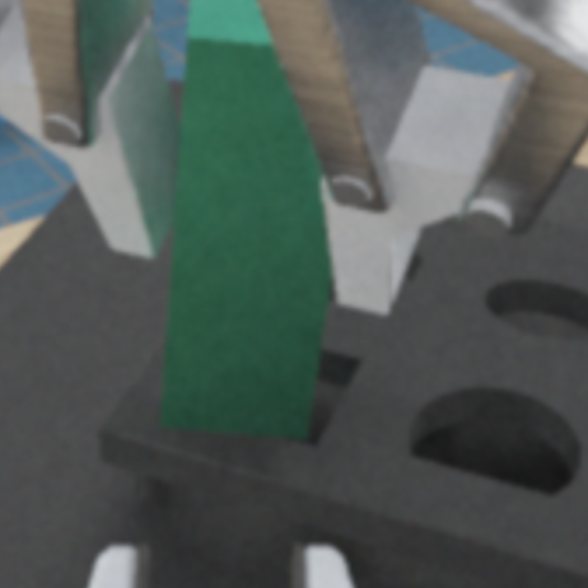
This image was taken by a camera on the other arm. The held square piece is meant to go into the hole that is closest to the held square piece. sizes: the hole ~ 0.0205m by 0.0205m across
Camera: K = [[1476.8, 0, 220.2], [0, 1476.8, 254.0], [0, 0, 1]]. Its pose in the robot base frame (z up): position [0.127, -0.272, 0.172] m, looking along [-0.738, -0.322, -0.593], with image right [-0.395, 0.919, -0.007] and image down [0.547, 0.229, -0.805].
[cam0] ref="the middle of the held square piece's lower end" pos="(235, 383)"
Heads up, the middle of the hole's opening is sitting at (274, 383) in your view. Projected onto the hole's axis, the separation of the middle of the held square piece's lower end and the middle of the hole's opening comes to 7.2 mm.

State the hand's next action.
Swing the held square piece's top 5° left, pivoting on its lower end. Roll it 21° clockwise, as seen from its top. Move the held square piece 5.6 mm right and 8.2 mm to the far side. Then push it straight in.

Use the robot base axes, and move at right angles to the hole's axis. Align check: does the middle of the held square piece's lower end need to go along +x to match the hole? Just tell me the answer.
No

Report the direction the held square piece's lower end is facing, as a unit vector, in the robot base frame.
[0.00, -0.09, -1.00]

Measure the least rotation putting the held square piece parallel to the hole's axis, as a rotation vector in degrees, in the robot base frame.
[5, 0, 0]

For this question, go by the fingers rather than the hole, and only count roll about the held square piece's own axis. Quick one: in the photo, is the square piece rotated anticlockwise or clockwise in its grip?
It's rotated anticlockwise in its grip.

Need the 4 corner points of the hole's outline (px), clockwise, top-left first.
(237, 326), (363, 359), (315, 447), (182, 408)

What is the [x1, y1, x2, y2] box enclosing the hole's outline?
[182, 326, 363, 447]

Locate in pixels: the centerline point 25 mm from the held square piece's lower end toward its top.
(251, 241)

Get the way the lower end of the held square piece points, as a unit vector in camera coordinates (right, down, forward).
[-0.08, 0.78, 0.62]

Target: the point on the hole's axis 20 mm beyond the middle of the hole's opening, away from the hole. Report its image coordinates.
(276, 275)

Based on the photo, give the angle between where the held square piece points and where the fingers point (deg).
20°

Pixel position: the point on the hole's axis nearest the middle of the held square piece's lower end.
(275, 345)

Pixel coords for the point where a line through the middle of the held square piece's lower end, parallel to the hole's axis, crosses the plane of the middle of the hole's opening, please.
(235, 421)
